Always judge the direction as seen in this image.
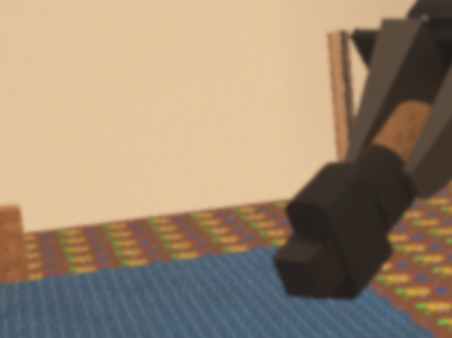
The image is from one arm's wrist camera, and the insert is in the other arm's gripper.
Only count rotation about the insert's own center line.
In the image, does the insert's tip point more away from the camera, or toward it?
toward
